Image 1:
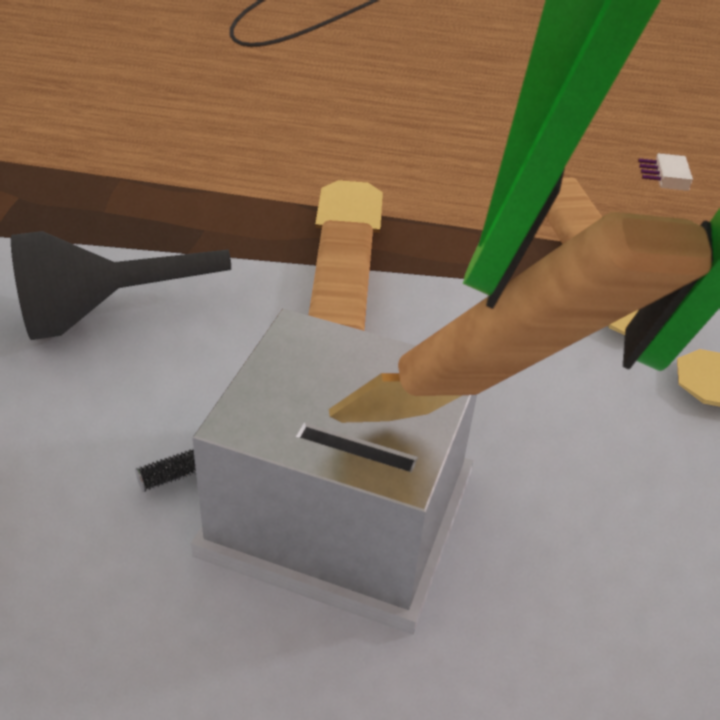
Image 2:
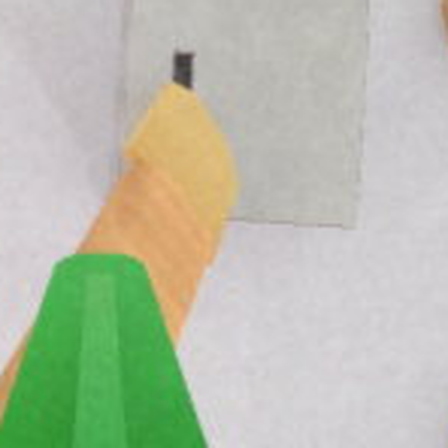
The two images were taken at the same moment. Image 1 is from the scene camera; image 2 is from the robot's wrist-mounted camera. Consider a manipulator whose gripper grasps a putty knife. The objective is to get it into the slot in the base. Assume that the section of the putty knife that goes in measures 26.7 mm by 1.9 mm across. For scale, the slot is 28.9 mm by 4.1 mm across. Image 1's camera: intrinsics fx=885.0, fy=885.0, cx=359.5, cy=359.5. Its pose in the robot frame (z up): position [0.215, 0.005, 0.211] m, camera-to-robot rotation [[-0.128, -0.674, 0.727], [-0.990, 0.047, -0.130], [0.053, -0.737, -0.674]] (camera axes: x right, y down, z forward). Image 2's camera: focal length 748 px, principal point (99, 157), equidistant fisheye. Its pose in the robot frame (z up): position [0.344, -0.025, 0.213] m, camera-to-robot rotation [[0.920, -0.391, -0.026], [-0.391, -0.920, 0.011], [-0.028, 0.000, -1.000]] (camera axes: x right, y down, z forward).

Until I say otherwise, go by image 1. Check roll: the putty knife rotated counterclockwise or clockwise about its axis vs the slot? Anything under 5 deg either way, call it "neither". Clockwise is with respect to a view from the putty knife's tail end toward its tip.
counterclockwise

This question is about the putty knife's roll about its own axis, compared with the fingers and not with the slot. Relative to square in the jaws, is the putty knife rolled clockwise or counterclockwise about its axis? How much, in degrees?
counterclockwise, 32 deg

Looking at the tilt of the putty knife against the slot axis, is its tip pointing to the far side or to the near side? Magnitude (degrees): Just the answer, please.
far side, 25 deg

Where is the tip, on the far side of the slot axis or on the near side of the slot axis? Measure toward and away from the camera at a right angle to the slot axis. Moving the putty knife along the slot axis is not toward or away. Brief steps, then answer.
Tip at (365, 420), slot at (356, 446)
Gap along the axis ≈ 3.2 mm
Pushed straight in, it lands at (364, 429)
Its miss has a component of 18.2 px to the far side
Scale that way ≈ 2.97 px/mm
Offset = 18.2 / 2.97 = 6.1 mm
So: far side

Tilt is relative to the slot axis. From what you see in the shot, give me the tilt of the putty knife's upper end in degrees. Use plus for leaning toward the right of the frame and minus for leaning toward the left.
24°
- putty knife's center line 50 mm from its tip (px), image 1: (471, 356)
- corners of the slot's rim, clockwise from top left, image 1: (305, 424), (415, 458), (410, 470), (299, 435)
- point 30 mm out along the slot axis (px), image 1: (363, 356)
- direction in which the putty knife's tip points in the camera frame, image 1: [-0.42, 0.31, 0.85]
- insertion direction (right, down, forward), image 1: [-0.05, 0.74, 0.67]
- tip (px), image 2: (210, 119)
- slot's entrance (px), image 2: (179, 118)
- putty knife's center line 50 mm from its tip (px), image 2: (147, 253)
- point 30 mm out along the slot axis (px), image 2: (192, 110)
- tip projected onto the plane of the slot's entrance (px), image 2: (208, 119)
